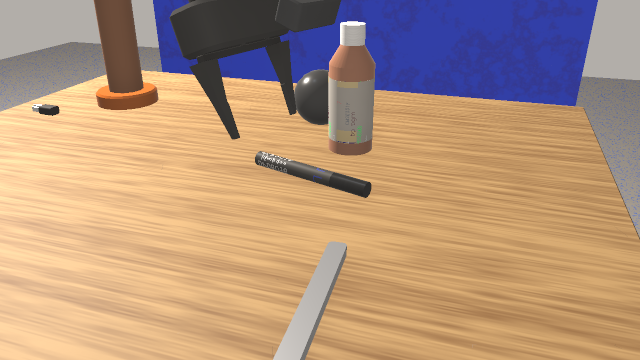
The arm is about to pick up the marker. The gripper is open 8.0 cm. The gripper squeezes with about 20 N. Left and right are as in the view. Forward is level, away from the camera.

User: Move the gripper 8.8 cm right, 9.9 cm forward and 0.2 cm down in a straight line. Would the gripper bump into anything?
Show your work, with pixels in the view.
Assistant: Path of the gripper's tip: [266, 125] to [352, 97]
Height above the table: 6.8 cm to 6.7 cm
After 6.8 cm, a finger hits the bottle at [335, 66].
Answer: Yes
